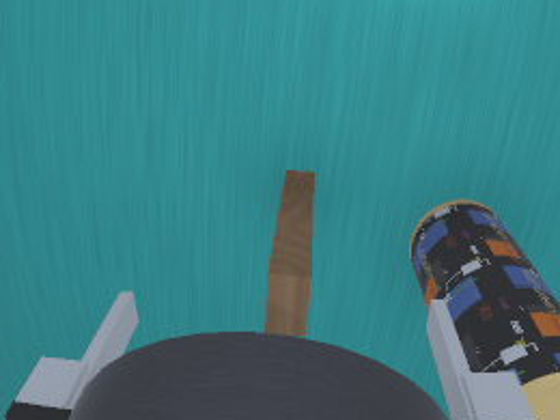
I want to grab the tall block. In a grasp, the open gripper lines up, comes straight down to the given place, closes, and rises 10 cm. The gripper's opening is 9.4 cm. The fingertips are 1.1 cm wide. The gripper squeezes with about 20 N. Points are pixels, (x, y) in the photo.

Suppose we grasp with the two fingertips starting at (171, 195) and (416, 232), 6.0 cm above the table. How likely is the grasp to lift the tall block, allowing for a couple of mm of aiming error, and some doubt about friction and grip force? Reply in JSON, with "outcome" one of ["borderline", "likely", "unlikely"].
{"outcome": "borderline"}
